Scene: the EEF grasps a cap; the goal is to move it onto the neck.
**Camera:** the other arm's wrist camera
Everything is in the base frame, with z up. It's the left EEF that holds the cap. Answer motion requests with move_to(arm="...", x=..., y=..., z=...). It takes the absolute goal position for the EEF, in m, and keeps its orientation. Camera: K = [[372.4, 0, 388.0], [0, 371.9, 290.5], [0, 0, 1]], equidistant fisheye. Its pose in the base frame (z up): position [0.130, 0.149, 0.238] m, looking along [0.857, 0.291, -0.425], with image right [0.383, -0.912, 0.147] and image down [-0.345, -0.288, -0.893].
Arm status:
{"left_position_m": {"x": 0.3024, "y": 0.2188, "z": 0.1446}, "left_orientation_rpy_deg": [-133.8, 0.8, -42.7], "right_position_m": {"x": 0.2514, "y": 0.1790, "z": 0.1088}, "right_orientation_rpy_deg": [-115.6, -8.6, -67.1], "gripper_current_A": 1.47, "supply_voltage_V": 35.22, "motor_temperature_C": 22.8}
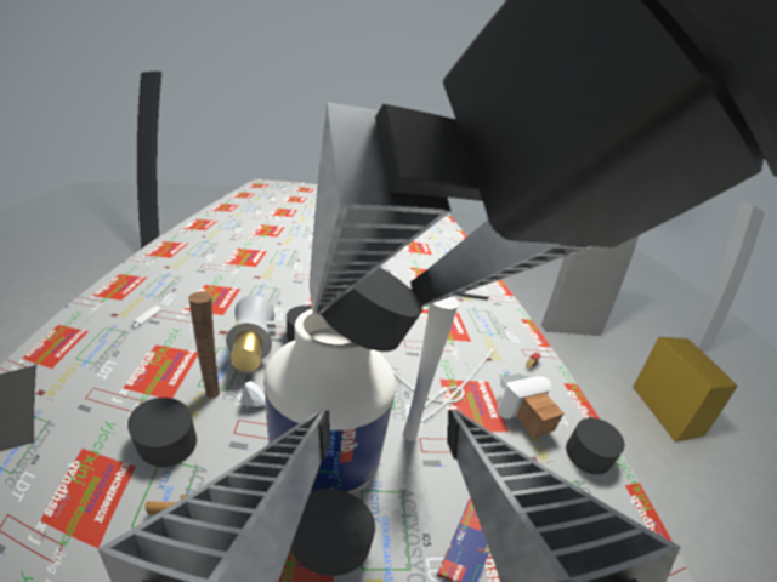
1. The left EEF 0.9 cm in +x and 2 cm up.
move_to(arm="left", x=0.3114, y=0.2188, z=0.1646)

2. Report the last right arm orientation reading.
[-115.6, -8.6, -67.1]
